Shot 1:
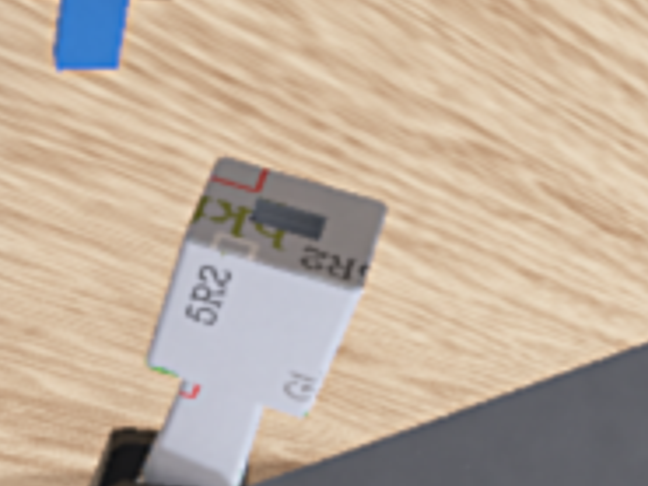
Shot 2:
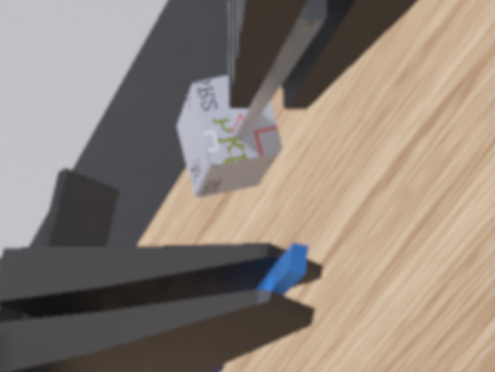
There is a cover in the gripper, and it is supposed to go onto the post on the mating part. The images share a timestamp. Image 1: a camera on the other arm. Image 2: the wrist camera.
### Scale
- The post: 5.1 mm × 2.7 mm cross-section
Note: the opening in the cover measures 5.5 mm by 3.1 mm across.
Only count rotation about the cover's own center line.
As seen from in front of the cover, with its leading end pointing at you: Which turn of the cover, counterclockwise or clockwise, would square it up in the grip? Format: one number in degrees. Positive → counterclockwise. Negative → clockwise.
13.6
